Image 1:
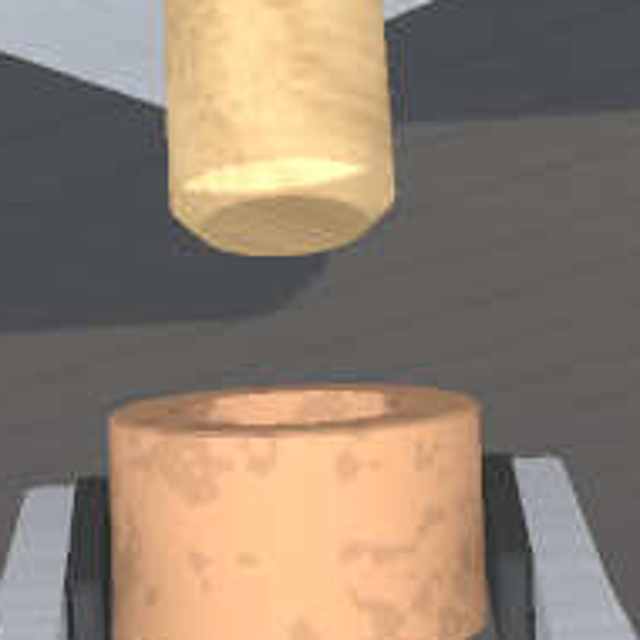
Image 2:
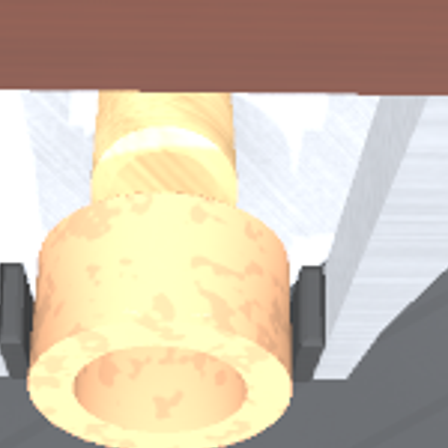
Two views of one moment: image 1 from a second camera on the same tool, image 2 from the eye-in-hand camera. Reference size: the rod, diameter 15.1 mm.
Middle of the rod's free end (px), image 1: x=283, y=226
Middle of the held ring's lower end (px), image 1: x=293, y=406
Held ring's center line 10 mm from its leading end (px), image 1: x=298, y=564
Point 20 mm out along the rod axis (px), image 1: x=299, y=525
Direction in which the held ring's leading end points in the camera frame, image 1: [-0.03, -1.00, 0.07]
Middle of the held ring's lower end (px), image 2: x=164, y=265
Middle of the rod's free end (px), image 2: x=164, y=201
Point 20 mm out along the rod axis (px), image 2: x=163, y=309
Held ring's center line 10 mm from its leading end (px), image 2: x=161, y=354
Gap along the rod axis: 12.3 mm
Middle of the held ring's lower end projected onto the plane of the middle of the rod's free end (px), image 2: x=164, y=201
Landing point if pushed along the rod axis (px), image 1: x=284, y=226
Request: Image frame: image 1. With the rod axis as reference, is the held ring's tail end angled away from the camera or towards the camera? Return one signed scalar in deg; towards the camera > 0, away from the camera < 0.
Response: -23.7
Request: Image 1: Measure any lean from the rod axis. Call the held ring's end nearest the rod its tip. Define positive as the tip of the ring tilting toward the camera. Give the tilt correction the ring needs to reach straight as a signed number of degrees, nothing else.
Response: -23.7
